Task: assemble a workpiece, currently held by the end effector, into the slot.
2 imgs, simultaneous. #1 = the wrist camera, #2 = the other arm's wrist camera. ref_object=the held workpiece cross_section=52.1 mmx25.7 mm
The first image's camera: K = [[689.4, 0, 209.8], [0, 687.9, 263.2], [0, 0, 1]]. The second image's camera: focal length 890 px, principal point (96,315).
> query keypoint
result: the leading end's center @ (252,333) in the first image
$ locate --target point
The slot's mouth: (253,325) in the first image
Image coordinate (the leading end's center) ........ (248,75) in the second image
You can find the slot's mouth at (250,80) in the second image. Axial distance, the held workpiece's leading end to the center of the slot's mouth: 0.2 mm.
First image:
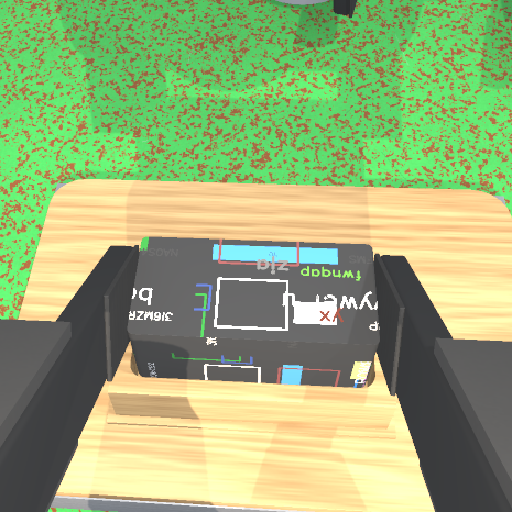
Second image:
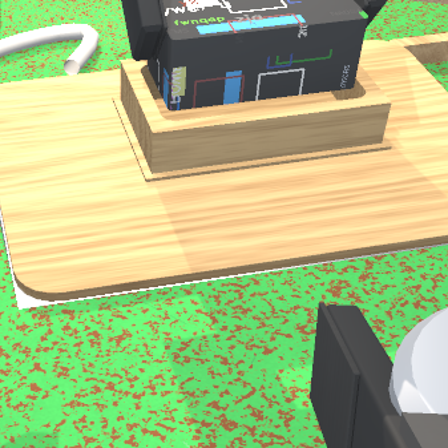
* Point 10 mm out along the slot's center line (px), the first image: (253,303)
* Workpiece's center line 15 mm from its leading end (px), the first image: (253,299)
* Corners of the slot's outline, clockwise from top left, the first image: (144,270), (368,278), (376,389), (128,377)
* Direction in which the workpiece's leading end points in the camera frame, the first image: [0.04, 0.58, 0.81]
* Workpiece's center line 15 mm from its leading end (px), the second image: (253,24)
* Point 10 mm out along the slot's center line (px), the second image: (254,47)
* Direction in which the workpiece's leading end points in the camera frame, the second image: [0.02, 0.71, 0.70]
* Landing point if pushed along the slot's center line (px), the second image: (248,76)
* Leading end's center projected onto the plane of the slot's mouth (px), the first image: (252,333)

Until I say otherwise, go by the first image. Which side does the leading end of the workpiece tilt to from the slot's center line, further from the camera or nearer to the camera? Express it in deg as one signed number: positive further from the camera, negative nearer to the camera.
0

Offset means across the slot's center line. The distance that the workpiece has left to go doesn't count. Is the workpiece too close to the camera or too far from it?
Too close

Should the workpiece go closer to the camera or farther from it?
Farther

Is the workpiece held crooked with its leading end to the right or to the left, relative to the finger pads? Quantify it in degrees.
0 degrees

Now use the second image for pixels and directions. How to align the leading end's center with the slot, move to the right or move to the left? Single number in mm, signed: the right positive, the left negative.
+1
